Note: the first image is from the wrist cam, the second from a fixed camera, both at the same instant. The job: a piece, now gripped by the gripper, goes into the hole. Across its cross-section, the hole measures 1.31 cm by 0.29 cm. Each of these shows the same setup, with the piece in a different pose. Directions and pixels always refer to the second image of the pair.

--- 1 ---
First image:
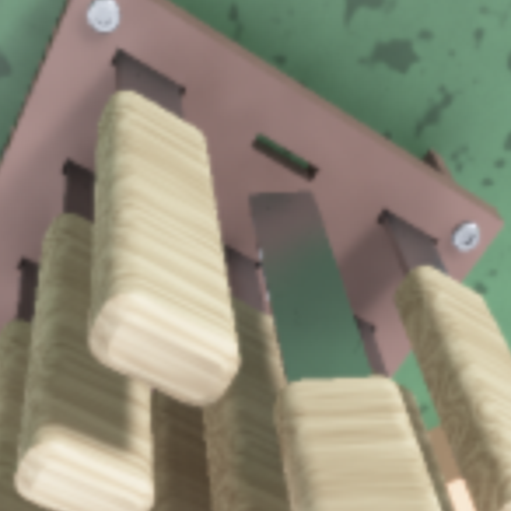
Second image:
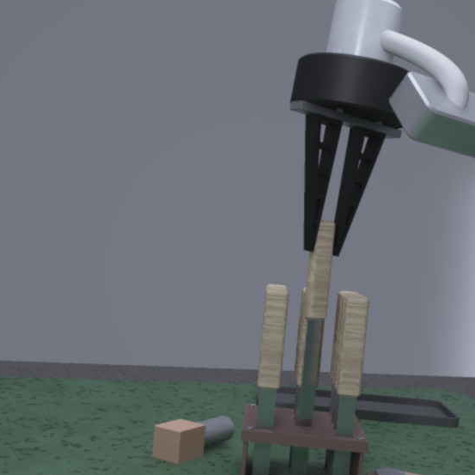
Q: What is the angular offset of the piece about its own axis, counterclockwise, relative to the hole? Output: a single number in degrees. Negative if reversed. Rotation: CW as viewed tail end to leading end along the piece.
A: 31
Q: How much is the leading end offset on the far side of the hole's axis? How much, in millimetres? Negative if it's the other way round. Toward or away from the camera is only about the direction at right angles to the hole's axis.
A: 4
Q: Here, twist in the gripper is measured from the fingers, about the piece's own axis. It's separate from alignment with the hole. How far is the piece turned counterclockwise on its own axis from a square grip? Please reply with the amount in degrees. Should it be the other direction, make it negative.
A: 0
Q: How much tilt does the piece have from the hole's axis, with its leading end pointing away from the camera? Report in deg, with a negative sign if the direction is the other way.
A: 0
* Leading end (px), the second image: [305, 419]
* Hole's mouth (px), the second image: [304, 432]
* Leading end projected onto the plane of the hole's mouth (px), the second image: [304, 431]

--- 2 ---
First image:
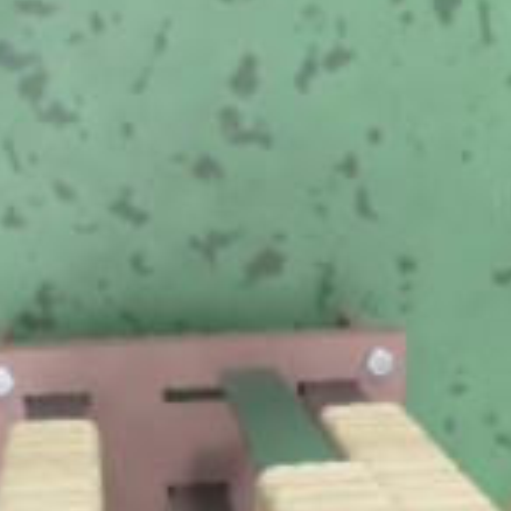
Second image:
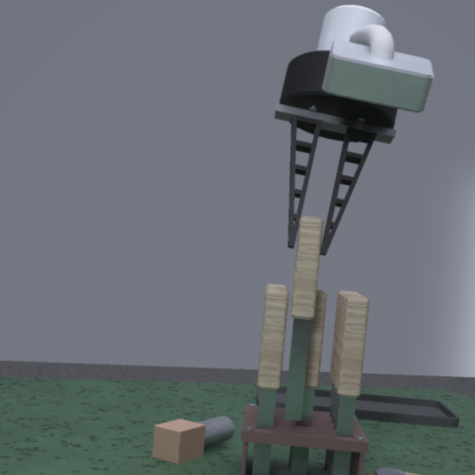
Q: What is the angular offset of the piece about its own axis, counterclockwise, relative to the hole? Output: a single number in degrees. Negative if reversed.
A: 1
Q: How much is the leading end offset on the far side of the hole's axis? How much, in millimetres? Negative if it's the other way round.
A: -7
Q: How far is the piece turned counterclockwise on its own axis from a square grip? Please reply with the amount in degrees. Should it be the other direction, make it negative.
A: 1
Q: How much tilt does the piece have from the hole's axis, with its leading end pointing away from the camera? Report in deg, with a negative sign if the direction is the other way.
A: 0
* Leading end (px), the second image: [292, 420]
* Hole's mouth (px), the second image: [304, 432]
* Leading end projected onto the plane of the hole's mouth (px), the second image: [291, 433]

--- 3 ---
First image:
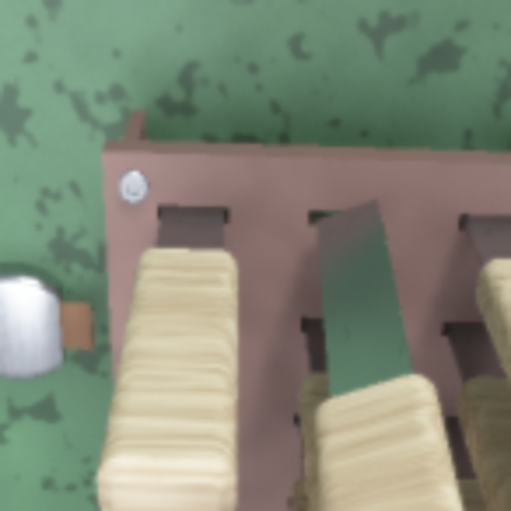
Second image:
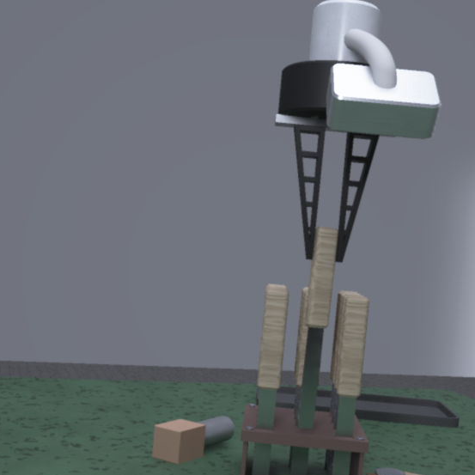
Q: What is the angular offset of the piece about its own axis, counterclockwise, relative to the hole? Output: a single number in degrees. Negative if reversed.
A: 21
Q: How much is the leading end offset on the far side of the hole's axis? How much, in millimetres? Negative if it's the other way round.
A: -3
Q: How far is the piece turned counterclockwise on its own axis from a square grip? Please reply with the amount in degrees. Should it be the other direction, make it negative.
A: 19
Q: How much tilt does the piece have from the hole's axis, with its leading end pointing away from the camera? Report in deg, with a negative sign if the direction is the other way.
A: -2
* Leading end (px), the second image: [304, 428]
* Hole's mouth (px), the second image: [304, 432]
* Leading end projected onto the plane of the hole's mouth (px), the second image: [304, 433]

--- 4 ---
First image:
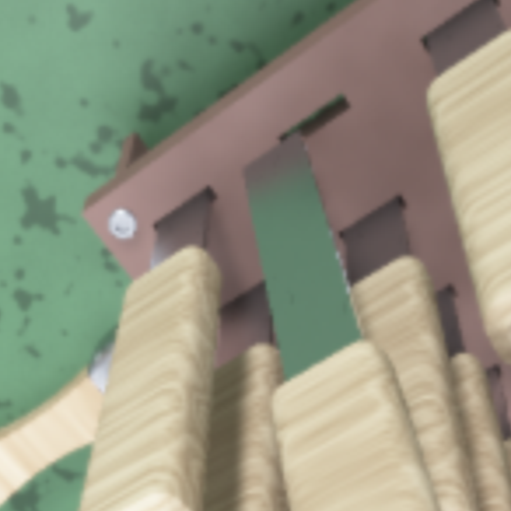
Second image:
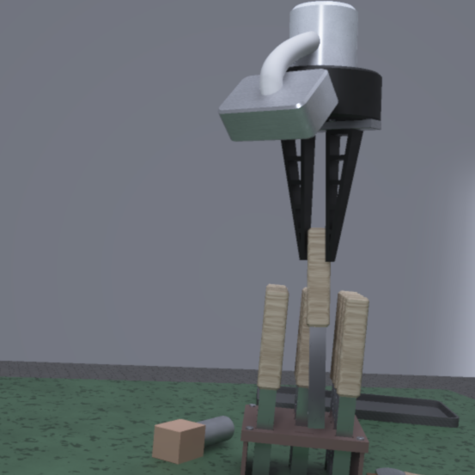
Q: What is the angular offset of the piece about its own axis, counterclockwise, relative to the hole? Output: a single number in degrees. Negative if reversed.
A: -2
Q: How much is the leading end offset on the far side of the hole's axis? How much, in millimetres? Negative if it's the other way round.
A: -1
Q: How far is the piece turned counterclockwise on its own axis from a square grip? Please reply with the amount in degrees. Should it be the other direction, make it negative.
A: 31
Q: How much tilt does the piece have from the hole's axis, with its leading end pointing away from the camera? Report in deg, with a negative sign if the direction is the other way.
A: -6
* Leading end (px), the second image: [316, 428]
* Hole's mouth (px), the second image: [304, 432]
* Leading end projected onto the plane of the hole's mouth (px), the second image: [315, 434]
